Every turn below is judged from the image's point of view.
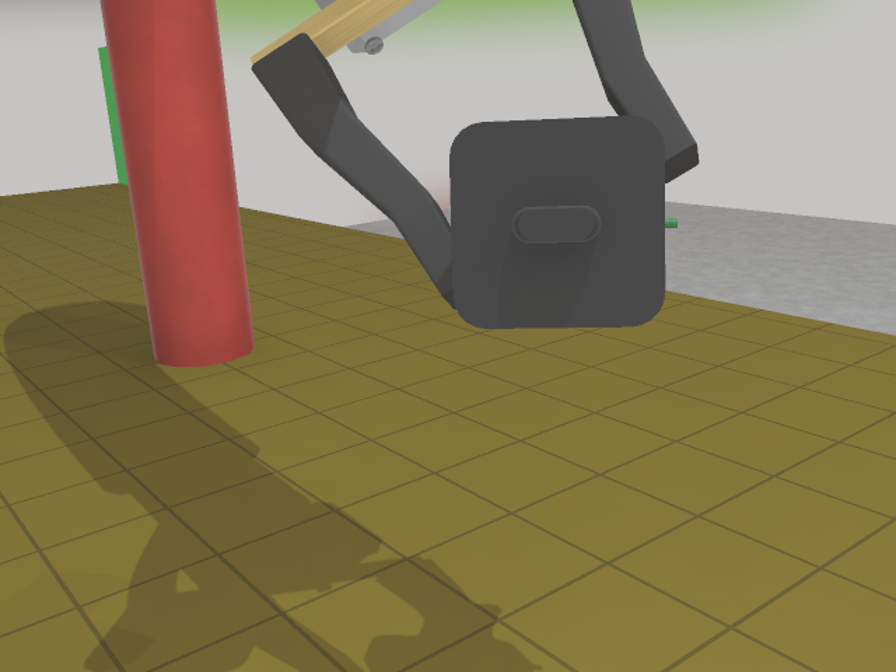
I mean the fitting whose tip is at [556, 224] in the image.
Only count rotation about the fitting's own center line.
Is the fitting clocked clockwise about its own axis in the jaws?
Yes
